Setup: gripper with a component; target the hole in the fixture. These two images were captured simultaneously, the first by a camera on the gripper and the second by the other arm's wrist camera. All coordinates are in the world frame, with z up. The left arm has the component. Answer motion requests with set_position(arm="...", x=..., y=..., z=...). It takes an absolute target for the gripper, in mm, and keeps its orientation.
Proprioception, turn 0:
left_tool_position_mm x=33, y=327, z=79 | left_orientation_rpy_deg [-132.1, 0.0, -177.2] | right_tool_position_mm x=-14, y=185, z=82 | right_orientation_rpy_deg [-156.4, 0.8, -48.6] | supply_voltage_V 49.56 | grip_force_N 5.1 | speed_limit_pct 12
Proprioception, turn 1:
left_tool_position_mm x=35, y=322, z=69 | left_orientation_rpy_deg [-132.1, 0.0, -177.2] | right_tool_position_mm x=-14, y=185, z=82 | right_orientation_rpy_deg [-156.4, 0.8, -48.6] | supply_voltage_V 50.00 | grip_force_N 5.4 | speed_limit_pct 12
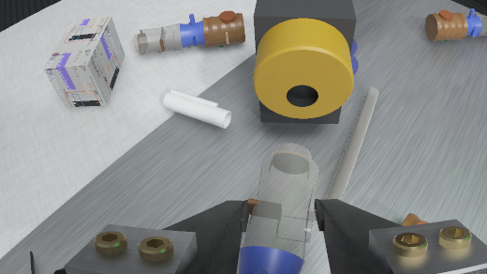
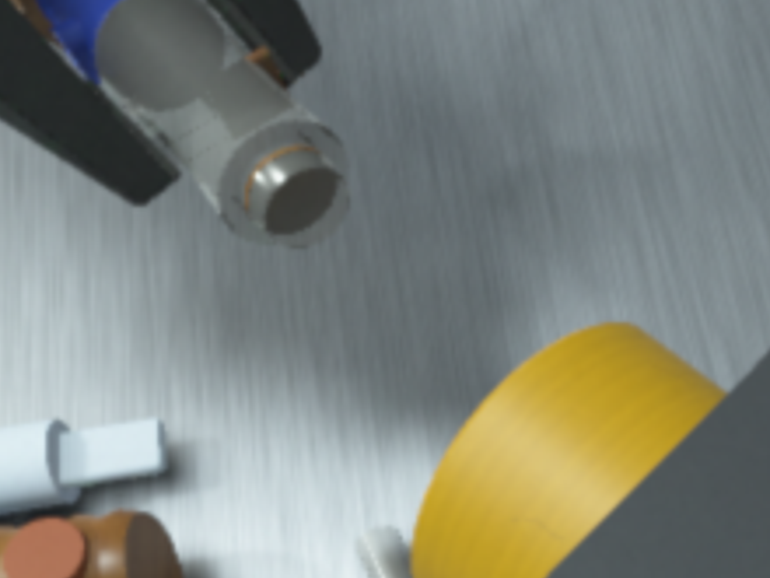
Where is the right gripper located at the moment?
x=-14, y=185, z=82
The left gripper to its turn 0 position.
set_position(arm="left", x=33, y=327, z=79)
